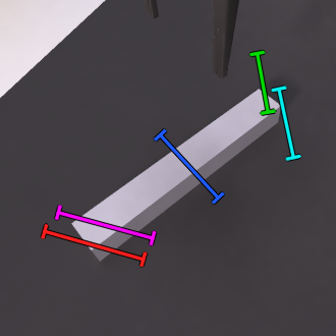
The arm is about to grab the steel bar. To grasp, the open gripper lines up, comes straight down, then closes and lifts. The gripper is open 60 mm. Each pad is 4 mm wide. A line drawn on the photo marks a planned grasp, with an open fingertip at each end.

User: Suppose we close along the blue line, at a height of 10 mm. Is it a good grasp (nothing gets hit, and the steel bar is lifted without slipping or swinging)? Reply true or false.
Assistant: true
